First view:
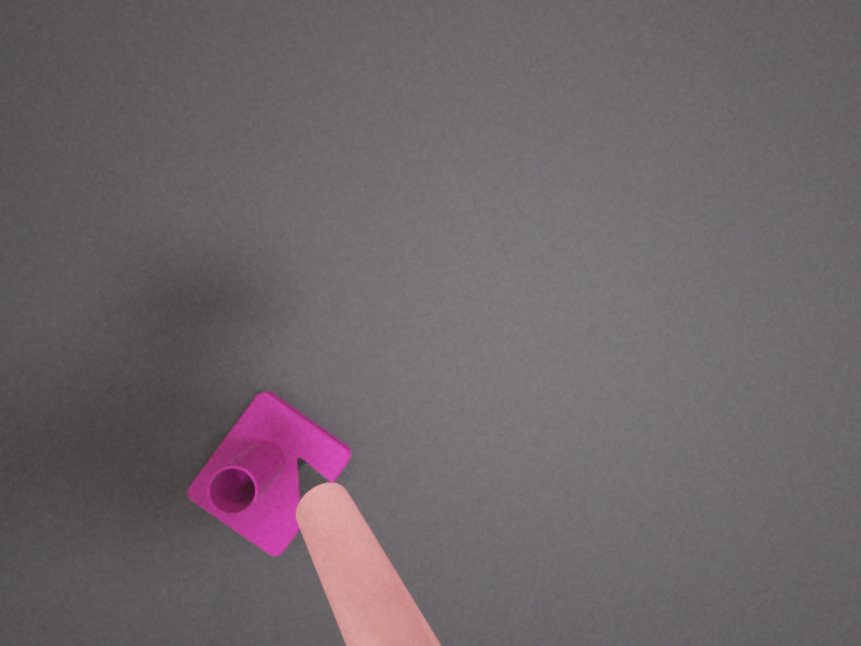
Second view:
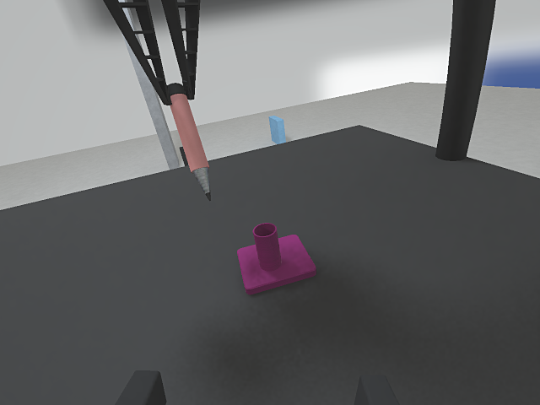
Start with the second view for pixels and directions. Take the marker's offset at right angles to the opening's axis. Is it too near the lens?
No
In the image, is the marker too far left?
Yes
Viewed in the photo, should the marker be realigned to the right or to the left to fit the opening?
Right
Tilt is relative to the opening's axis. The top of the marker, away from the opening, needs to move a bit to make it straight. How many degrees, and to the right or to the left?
5° to the right
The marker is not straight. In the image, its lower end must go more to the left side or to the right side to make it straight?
left
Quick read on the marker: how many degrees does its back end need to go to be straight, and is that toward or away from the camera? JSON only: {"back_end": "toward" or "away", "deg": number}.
{"back_end": "toward", "deg": 32}
